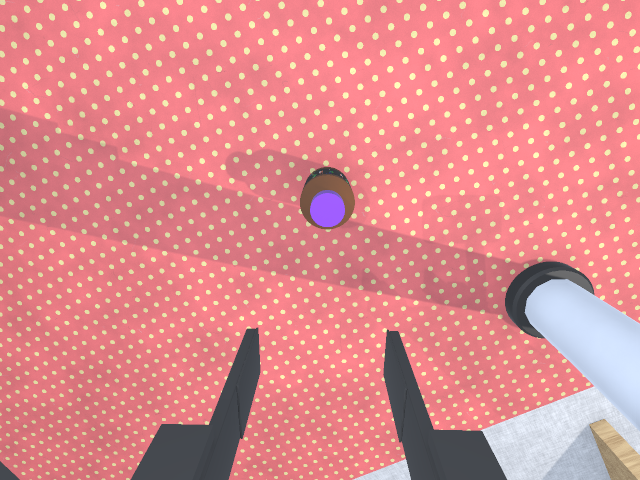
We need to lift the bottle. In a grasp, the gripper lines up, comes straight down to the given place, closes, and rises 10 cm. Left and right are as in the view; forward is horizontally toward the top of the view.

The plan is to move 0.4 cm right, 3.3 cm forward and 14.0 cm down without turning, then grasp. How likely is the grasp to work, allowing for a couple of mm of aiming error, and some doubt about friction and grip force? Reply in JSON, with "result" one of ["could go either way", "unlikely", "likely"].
{"result": "unlikely"}

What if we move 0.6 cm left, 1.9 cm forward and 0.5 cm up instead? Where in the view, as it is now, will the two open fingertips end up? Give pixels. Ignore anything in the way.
[240, 317] and [374, 319]

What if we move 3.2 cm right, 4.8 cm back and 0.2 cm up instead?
[331, 439] and [447, 441]
